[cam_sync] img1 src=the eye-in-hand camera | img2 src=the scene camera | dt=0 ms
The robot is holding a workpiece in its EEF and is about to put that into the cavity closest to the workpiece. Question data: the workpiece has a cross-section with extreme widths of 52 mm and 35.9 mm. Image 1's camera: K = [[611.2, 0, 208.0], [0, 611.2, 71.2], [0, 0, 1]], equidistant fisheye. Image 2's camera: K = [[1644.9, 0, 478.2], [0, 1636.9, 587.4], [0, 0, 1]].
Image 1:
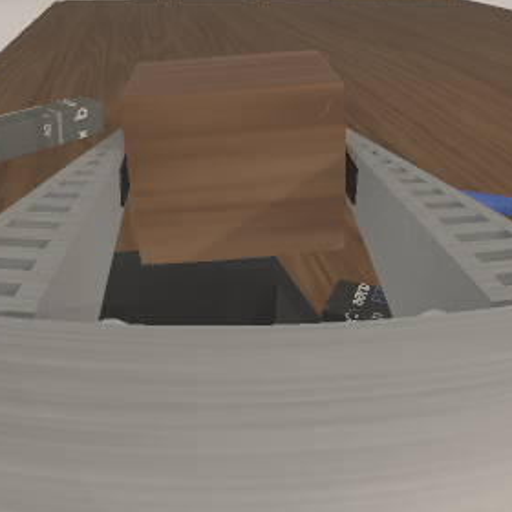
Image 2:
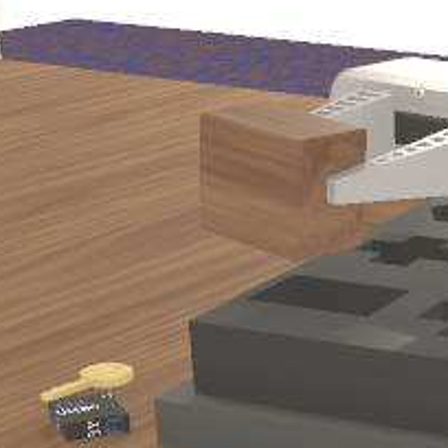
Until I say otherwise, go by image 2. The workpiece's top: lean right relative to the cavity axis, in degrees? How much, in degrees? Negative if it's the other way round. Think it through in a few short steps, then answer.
Bottom at (280, 237)
30 mm back along its center line: (282, 160)
If it were straight, that would be at (276, 159)
The difference has a component of 6.2 px right
At about 2.66 px/mm, that's 6.2 / 2.66 = 2.3 mm
Its top leans asin(2.3 / 30) = 4° that way, so its bottom points left
Answer: +4

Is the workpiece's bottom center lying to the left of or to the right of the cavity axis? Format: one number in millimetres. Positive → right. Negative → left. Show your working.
Bottom at (280, 237), cavity at (329, 294)
Gap along the axis ≈ 25.0 mm
Pushed straight in, it lands at (283, 300)
Its miss has a component of 45.8 px left
Scale that way ≈ 2.54 px/mm
Offset = 45.8 / 2.54 = 18.0 mm
Answer: -18.0

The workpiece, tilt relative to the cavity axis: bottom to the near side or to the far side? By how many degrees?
2° to the far side

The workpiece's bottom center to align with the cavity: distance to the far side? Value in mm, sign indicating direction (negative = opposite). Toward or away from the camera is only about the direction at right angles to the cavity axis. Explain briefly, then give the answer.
Image 2: bottom at (280, 237), cavity at (329, 294)
Image 1: bottom at (240, 226), cavity at (207, 333)
Let g be the gap along the axis, d the offset away from image 2's camera, and s the offset to the right in image 2
s ≈ -18.0 mm
In image 2 it looks 22.3 mm out along the axis: 0.96 g + 0.29 d = 22.3
In image 1 it looks 9.1 mm across the axis (right is positive): 0.7 d - 0.71 s = 9.1
Solving: g = 24.8 mm, d = -5.3 mm
Answer: +5.3

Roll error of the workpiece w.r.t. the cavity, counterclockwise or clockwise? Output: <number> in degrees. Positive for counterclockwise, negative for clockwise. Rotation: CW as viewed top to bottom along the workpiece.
-14

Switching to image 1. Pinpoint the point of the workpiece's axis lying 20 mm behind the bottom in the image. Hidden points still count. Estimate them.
(235, 161)

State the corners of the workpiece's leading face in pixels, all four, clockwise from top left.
(155, 205), (318, 192), (340, 249), (145, 264)

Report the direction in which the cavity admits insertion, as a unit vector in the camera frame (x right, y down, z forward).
[0.00, 0.98, 0.22]

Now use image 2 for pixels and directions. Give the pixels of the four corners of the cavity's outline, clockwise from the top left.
(245, 299), (294, 274), (412, 290), (367, 316)

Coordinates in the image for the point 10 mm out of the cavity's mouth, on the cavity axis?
(328, 270)

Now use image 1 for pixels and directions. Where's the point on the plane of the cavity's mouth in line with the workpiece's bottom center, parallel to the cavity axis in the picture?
(238, 300)

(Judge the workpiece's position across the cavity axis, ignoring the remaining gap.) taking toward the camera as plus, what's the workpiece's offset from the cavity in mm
-16.7 mm
